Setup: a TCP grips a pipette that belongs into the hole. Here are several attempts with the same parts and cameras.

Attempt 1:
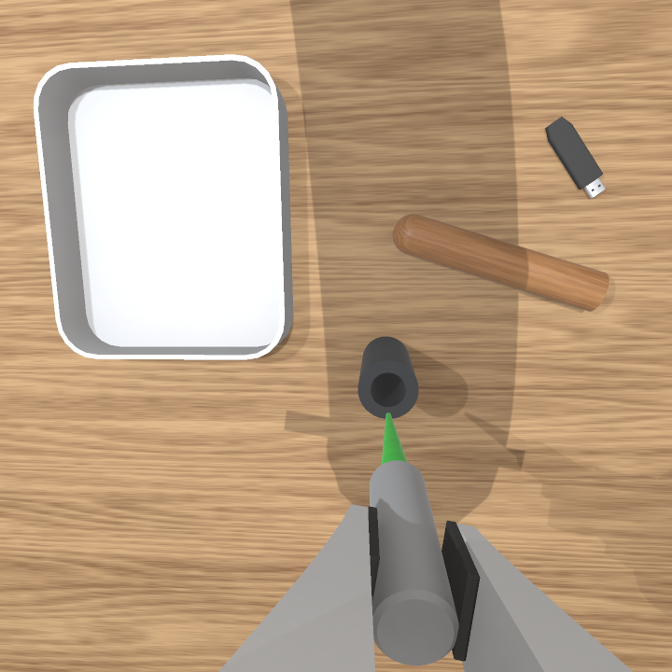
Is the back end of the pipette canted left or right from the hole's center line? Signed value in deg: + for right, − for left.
+1
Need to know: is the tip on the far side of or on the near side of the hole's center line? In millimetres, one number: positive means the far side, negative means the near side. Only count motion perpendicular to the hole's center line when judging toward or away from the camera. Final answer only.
+3

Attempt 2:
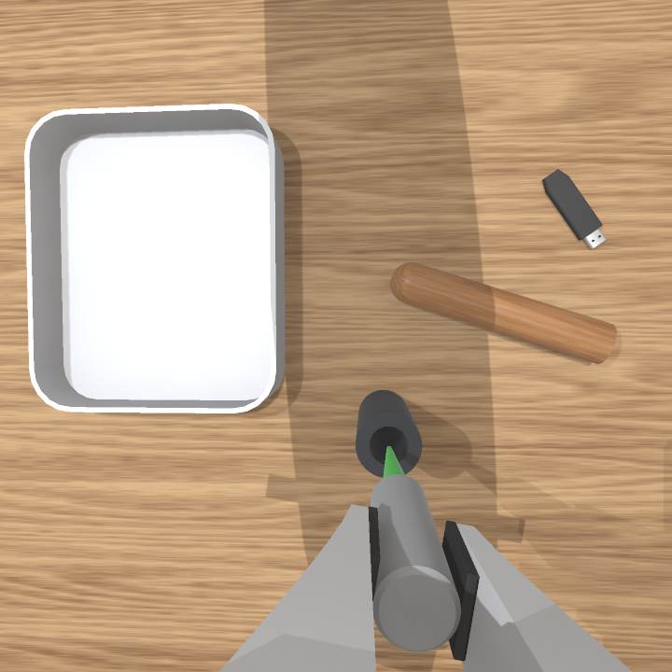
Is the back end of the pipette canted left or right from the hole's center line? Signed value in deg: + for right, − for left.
0
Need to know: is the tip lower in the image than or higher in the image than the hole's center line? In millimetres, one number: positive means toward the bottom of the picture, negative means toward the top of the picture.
0

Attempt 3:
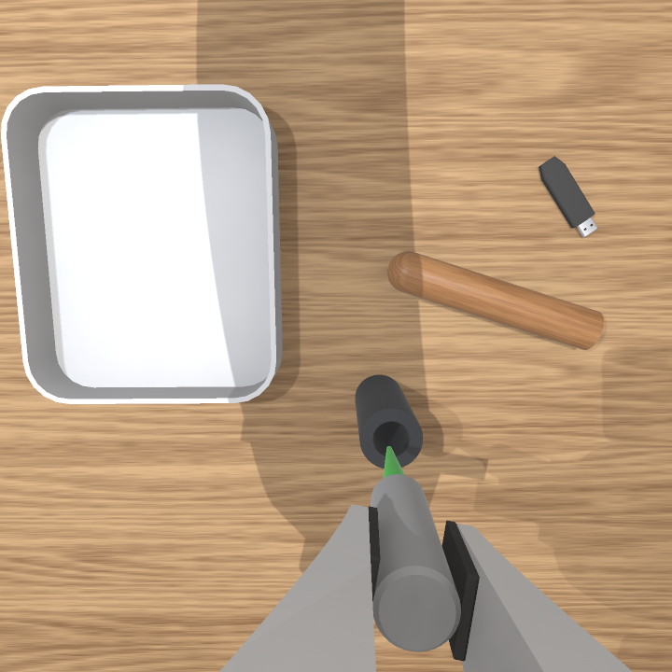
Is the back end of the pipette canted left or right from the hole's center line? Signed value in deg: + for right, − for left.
-1
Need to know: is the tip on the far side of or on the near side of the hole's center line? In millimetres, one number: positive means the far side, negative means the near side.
-2

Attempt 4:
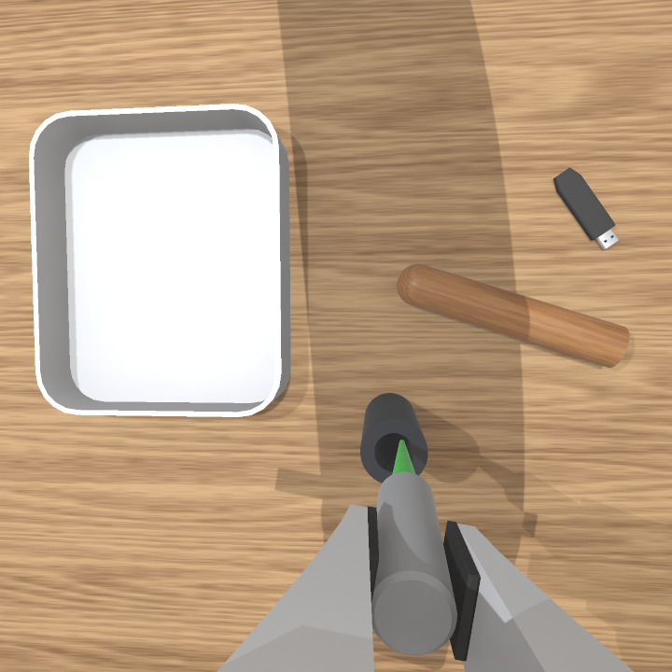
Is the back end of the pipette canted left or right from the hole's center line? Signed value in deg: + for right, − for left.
-2
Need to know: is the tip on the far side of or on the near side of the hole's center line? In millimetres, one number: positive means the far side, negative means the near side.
-4

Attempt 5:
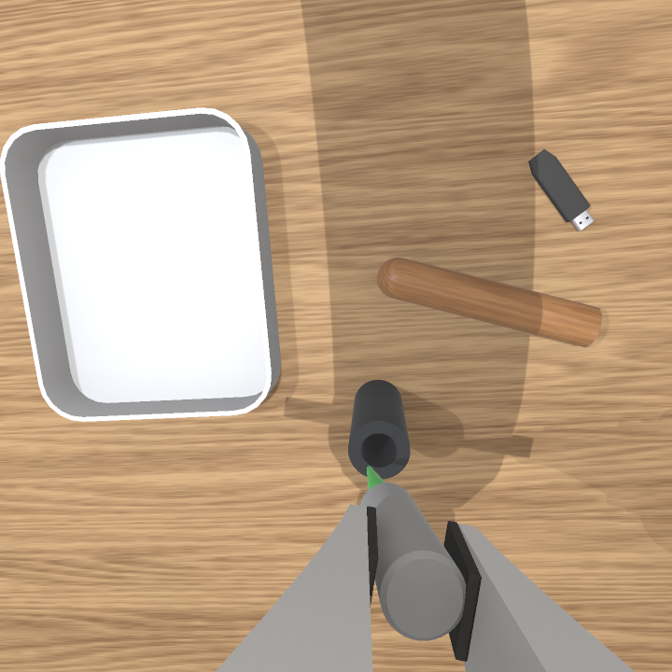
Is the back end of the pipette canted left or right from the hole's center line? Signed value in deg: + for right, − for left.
+6
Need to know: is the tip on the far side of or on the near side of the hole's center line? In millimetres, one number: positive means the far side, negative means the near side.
0

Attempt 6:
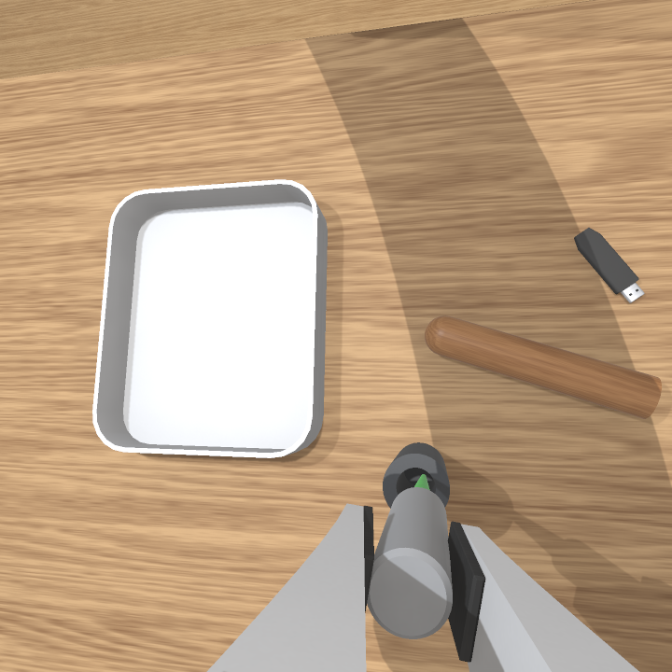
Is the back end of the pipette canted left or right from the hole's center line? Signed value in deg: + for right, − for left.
-1
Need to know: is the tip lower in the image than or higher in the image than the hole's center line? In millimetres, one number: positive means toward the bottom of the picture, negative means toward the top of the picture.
-5

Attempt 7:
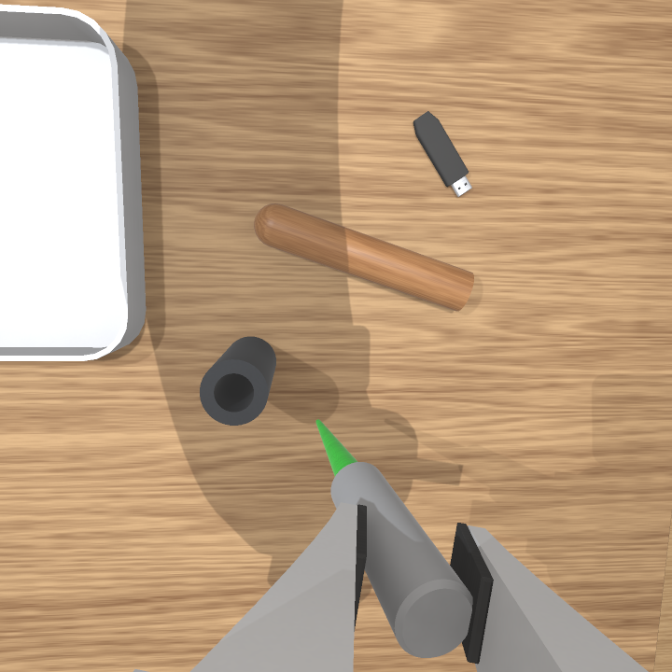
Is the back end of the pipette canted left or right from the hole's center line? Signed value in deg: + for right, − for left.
+9
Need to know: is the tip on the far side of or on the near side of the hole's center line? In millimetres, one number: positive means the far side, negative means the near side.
+4

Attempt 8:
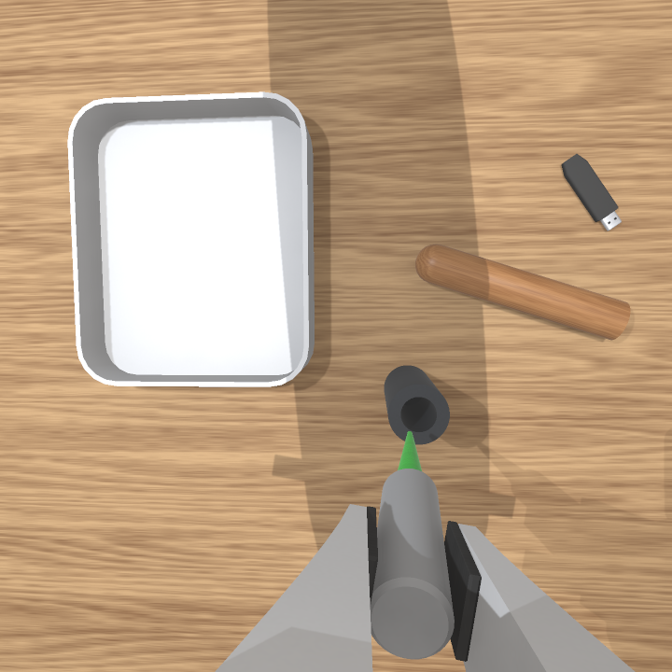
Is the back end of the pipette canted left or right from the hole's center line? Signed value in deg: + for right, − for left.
-5
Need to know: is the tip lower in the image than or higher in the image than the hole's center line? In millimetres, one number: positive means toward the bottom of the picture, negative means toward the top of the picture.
+2
